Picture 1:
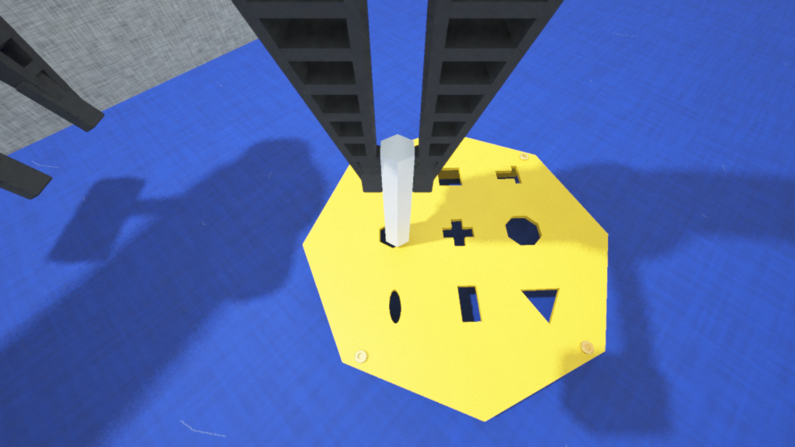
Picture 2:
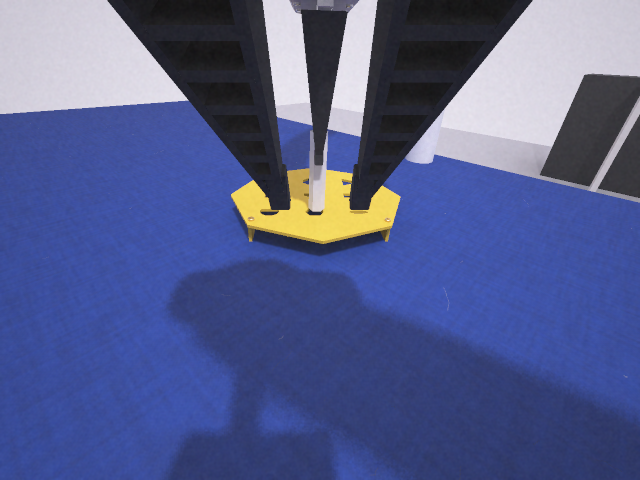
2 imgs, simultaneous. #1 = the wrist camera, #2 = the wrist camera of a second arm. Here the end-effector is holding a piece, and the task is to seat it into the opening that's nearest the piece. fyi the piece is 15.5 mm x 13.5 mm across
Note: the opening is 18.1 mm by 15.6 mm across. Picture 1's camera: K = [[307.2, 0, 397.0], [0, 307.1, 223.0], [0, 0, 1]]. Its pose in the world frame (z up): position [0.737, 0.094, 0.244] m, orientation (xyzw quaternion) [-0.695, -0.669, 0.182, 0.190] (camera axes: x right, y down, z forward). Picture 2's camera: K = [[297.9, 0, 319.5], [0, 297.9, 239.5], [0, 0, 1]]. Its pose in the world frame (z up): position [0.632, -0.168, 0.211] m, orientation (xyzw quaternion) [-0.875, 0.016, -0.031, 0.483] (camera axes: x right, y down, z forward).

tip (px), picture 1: (397, 235)
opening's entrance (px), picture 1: (392, 234)
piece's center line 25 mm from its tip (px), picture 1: (397, 213)
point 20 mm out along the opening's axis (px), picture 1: (392, 217)
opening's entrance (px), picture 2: (314, 211)
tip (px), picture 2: (316, 208)
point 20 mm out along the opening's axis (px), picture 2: (315, 192)
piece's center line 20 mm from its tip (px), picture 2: (317, 189)
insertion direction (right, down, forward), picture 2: [-0.04, 0.85, 0.53]
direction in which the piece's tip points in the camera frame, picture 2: [-0.04, 0.85, 0.53]
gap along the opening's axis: 2.2 mm
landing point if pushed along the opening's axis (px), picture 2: (316, 210)
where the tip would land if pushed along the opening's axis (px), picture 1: (397, 237)

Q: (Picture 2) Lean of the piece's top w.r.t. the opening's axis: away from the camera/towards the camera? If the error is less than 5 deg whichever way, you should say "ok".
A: ok

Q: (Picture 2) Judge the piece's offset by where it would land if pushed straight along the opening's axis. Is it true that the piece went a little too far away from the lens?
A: Yes
